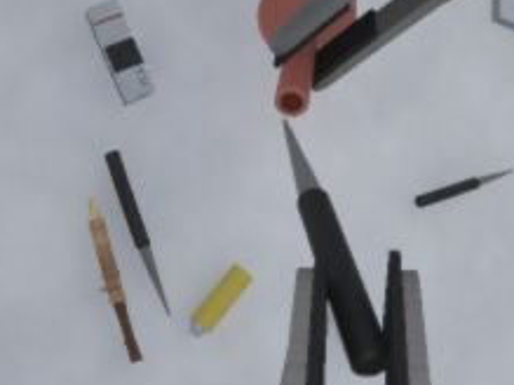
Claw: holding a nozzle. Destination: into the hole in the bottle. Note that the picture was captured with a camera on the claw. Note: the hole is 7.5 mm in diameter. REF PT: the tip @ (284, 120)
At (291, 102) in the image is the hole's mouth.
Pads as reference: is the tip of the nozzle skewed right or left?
Left

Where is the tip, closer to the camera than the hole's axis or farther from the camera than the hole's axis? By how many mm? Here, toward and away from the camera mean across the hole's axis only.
Farther, 0.5 mm

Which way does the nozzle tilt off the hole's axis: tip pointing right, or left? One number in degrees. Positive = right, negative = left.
-15

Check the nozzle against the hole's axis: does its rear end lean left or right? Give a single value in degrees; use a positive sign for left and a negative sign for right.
-15

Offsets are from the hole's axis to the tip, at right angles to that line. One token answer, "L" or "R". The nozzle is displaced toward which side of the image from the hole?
L

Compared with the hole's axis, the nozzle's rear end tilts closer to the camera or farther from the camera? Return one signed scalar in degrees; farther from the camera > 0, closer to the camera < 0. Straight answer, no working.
-4
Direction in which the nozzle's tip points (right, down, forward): [-0.27, -0.63, 0.73]
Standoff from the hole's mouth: 10.4 mm
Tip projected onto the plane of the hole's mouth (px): (287, 103)
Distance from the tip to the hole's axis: 1.3 mm
